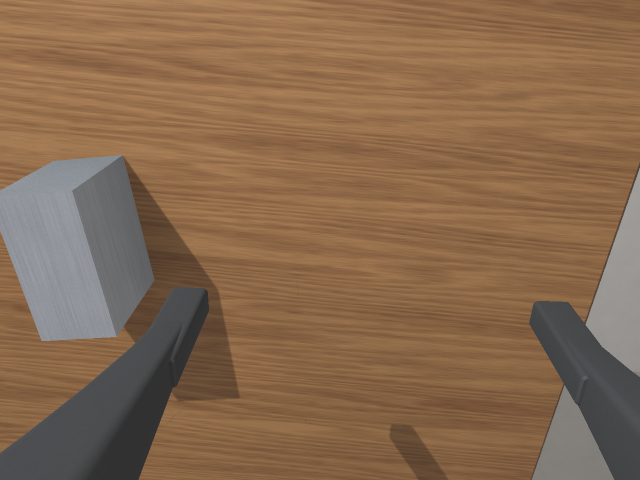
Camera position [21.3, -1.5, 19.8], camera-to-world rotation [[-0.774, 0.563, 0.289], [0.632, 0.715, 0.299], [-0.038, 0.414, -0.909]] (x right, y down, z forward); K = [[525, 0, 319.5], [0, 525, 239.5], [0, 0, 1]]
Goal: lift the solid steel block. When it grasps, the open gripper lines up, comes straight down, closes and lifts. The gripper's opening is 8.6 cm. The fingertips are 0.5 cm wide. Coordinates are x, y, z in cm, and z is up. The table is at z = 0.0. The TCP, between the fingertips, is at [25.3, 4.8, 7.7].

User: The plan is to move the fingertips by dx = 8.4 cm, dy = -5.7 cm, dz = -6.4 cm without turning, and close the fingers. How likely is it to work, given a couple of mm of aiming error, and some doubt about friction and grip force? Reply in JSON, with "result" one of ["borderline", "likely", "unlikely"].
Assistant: {"result": "likely"}

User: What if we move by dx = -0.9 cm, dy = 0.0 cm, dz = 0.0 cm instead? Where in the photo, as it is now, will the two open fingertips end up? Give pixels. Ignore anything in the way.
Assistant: [234, 281] and [562, 293]

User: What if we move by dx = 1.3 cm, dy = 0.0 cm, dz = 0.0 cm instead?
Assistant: [176, 324] and [489, 337]

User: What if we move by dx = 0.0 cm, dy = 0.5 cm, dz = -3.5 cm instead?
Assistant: [243, 255] and [503, 265]

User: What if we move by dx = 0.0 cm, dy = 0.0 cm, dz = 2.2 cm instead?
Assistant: [186, 349] and [562, 365]

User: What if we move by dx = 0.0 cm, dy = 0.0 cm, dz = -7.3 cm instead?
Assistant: [251, 205] and [470, 212]

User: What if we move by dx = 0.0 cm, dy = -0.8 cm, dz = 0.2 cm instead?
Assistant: [185, 281] and [516, 294]
